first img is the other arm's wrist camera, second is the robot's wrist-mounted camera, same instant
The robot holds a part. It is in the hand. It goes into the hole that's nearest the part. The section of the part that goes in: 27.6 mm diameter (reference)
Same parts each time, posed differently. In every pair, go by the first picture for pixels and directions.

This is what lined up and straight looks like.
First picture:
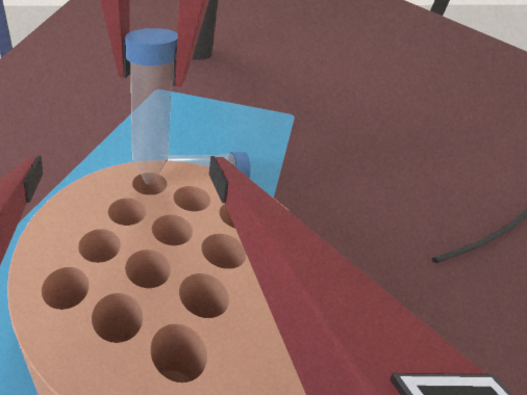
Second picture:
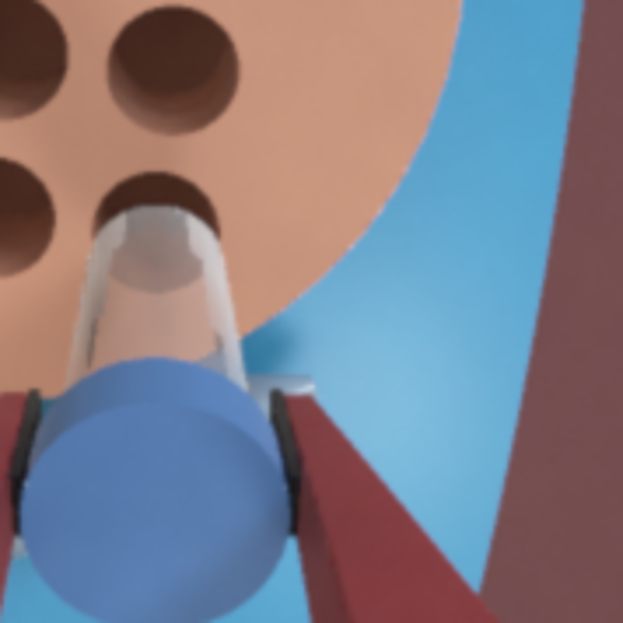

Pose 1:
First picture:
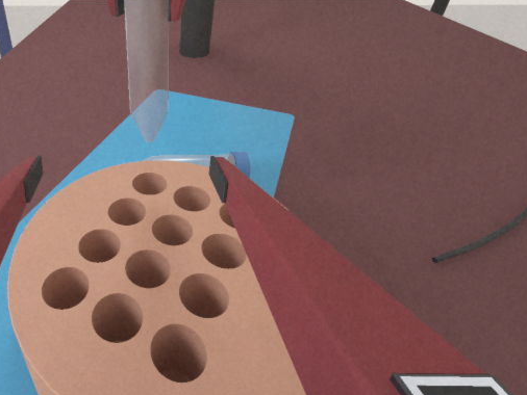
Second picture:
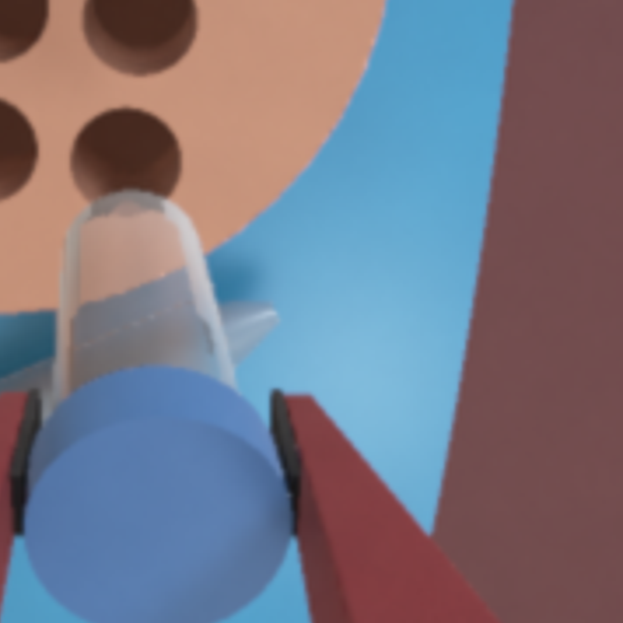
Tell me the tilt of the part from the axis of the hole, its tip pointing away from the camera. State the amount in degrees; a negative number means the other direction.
-4
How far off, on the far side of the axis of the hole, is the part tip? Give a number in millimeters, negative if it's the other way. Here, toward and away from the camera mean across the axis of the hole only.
2.8
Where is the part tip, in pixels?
[149, 140]
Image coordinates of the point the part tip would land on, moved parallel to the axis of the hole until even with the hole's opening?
[149, 181]

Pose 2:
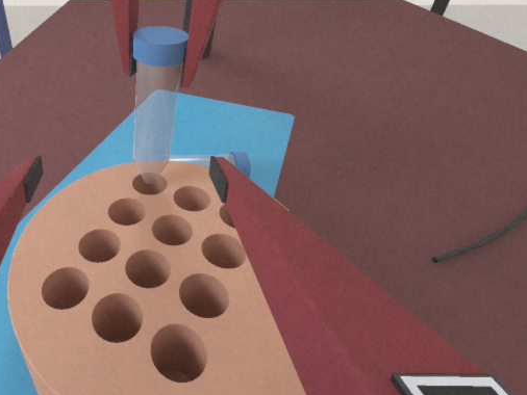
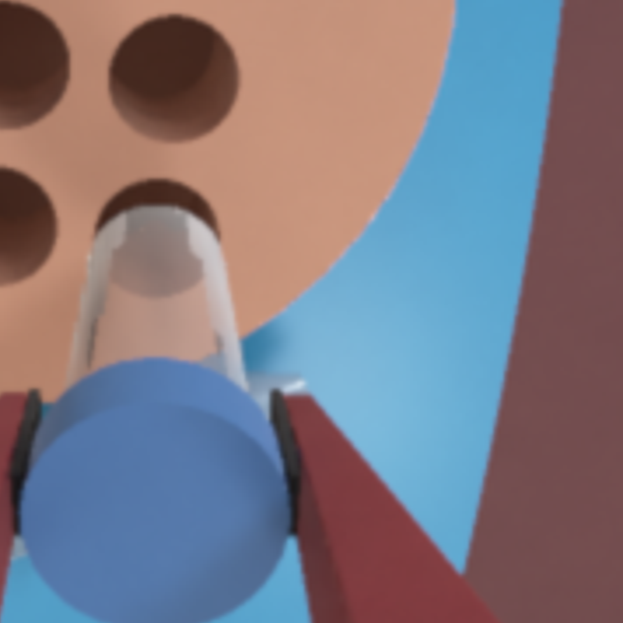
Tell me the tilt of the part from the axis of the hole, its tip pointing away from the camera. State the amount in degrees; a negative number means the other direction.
2
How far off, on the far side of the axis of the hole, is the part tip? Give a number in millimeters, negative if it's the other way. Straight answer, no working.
-2.3
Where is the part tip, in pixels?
[149, 181]
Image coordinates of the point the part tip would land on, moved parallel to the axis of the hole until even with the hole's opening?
[149, 185]
